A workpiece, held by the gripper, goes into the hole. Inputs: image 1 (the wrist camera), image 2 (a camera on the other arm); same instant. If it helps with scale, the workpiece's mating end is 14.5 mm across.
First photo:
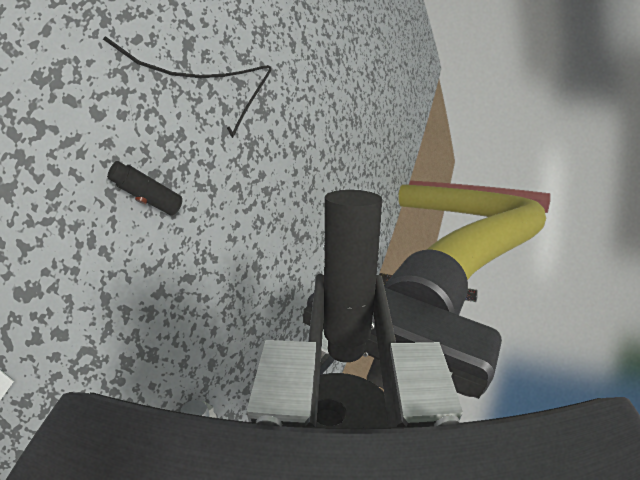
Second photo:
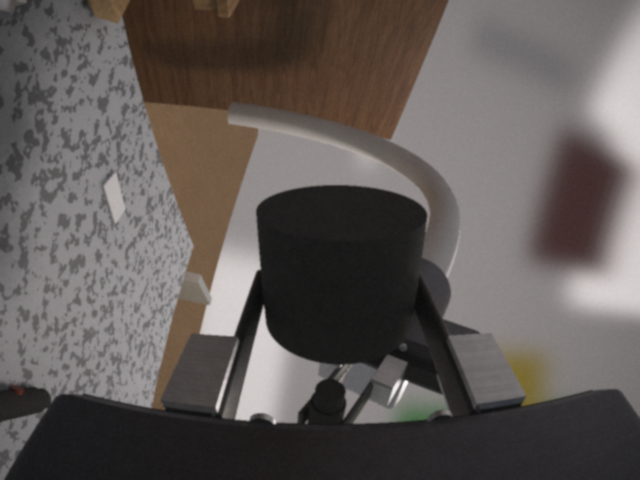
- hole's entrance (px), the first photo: (328, 411)
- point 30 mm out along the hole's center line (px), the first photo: (335, 372)
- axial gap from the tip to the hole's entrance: 45 mm
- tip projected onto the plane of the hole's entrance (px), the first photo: (334, 414)
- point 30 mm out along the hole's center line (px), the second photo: (324, 366)
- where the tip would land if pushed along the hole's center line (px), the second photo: (333, 312)
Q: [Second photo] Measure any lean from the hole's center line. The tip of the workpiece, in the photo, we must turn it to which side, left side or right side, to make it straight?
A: left
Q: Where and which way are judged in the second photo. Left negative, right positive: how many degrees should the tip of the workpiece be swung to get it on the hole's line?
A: -5°
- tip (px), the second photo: (330, 389)
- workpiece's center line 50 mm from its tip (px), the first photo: (352, 232)
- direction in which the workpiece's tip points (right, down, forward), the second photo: [0.09, -0.91, -0.41]
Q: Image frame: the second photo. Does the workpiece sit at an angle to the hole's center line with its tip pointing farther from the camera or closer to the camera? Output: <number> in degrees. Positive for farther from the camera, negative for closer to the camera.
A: 1
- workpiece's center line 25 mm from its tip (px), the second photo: (325, 419)
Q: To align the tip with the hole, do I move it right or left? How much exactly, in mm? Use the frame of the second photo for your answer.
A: left, 3 mm
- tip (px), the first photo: (346, 350)
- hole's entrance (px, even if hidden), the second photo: (325, 311)
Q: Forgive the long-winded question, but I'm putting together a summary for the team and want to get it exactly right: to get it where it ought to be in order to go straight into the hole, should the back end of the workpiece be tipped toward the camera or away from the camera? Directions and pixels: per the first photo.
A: Toward
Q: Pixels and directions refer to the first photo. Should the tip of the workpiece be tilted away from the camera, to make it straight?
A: Yes
